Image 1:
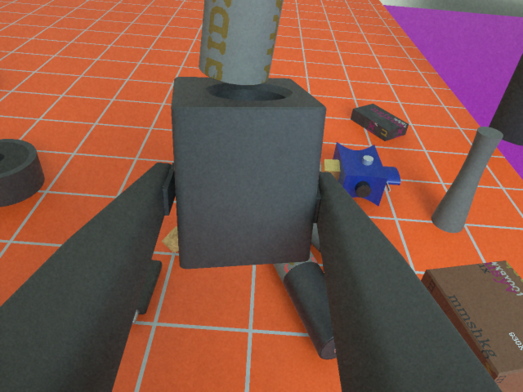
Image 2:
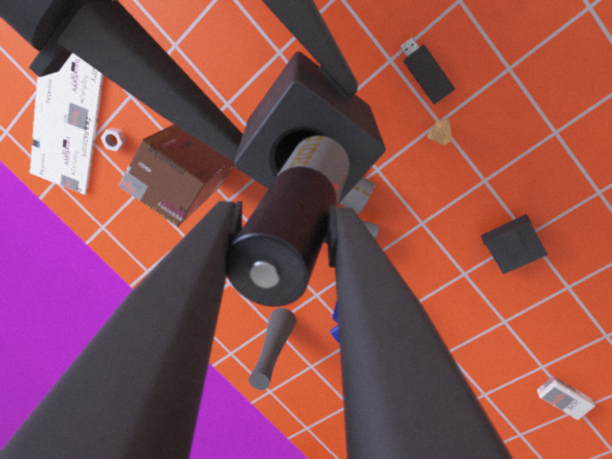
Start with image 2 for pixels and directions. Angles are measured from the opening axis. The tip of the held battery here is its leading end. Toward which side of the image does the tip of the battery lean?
Right
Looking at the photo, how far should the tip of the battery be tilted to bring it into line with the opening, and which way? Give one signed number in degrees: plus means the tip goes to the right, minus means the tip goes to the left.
-12°
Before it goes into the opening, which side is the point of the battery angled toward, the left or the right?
It's angled toward the right.
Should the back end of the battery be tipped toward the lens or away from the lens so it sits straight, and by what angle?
Away from the lens, 2°
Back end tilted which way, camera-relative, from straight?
Toward the camera.
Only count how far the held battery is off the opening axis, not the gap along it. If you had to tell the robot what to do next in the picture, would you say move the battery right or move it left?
I'd say move it left.
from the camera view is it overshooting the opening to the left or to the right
to the right
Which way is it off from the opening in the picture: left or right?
Right
